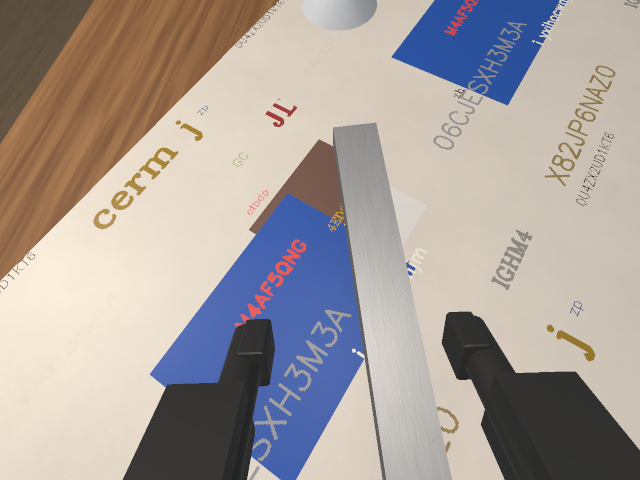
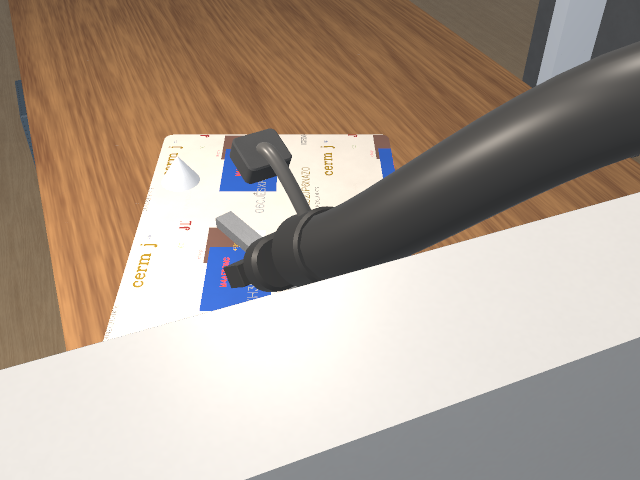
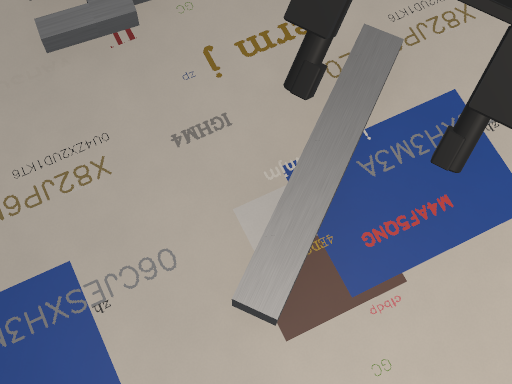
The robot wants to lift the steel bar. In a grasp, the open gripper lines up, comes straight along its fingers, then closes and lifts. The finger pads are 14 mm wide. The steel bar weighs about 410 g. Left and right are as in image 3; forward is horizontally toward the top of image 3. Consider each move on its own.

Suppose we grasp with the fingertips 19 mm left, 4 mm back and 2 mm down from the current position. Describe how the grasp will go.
It's held firmly, and lifts cleanly.

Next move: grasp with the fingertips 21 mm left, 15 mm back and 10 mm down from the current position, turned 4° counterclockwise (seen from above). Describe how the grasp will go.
It's held firmly, and lifts cleanly.

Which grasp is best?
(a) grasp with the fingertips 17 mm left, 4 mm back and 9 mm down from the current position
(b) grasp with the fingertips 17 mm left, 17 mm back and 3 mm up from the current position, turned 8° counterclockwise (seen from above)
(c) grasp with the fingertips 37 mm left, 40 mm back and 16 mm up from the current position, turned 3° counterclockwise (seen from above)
(a)
